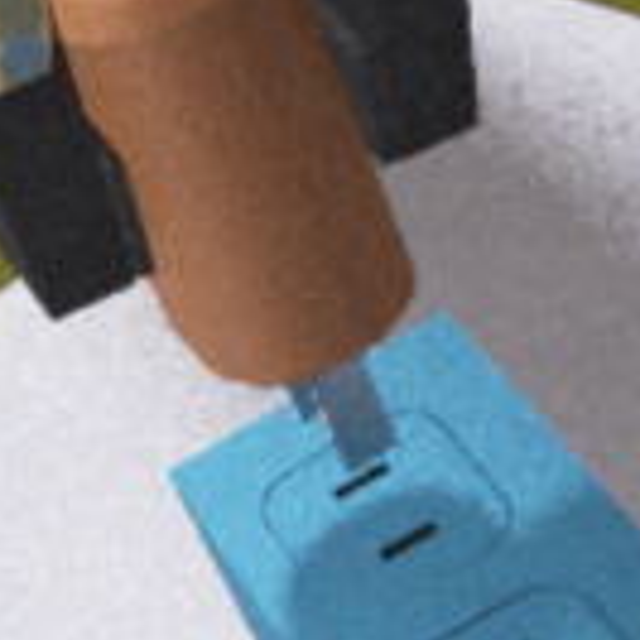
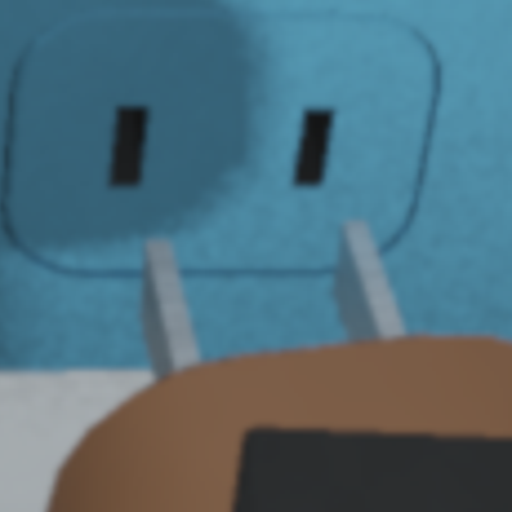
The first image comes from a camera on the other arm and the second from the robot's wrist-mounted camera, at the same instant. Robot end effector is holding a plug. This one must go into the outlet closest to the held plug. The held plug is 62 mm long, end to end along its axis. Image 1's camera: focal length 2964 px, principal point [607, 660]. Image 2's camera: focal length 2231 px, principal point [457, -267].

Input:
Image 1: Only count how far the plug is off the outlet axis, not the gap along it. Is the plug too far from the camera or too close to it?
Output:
Too far from the camera, by 1 mm.

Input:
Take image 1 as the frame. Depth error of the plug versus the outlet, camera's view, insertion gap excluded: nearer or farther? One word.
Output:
farther

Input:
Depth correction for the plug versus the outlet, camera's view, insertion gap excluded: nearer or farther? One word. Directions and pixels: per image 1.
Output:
nearer

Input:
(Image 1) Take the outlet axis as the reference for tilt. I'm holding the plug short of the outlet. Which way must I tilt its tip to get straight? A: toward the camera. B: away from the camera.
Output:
B
